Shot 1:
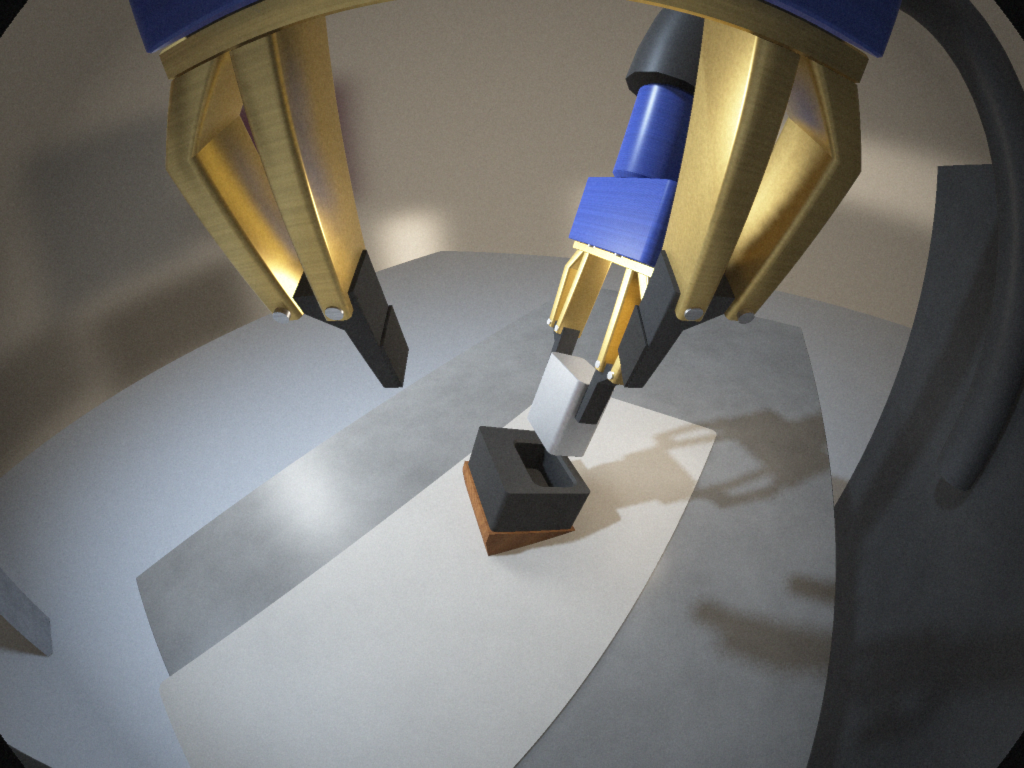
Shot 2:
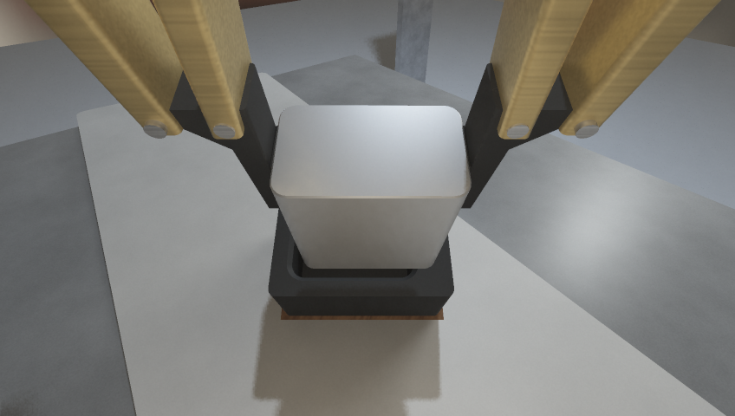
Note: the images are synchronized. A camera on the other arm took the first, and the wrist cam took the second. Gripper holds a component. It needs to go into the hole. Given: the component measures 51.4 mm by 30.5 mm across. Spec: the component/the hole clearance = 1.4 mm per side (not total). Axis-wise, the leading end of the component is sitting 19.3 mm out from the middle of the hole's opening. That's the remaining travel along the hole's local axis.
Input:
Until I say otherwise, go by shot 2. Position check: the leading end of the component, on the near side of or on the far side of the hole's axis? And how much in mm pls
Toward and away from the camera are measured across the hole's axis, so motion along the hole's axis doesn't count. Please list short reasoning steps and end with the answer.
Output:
Shot 2: leading end at (369, 232), hole at (353, 241)
Shot 1: leading end at (554, 436), hole at (543, 461)
Let g be the gap along the axis, d the offset away from shot 2's camera, and s the offset to the right in shot 2
s ≈ 7.0 mm
In shot 2 it looks 2.8 mm out along the axis: 0.4 g + 0.92 d - 0.05 s = 2.8
In shot 1 it looks 20.9 mm out along the axis: 0.85 g - 0.32 d + 0.42 s = 20.9
Solving: g = 19.3 mm, d = -5.0 mm
Answer: 5.0 mm to the near side

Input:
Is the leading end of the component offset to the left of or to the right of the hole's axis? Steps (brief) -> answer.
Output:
Leading end at (369, 232), hole at (353, 241)
Gap along the axis ≈ 19.3 mm
Pushed straight in, it lands at (368, 250)
Its miss has a component of 15.5 px right
Scale that way ≈ 2.21 px/mm
Offset = 15.5 / 2.21 = 7.0 mm
Answer: right
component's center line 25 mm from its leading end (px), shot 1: (566, 407)
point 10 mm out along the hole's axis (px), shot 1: (548, 451)
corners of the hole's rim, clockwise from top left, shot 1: (513, 439), (549, 442), (577, 485), (536, 485)
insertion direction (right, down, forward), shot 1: [-0.29, 0.88, 0.39]
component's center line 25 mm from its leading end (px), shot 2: (369, 203)
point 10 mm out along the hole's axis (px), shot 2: (352, 231)
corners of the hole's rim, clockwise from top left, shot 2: (296, 208), (410, 208), (414, 276), (289, 276)
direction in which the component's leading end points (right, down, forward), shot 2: [0.00, 0.46, 0.89]
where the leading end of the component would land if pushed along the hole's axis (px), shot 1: (545, 456)

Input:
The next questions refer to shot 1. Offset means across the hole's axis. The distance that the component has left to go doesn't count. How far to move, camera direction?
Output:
8.6 mm toward the camera.

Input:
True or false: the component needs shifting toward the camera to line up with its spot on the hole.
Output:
True
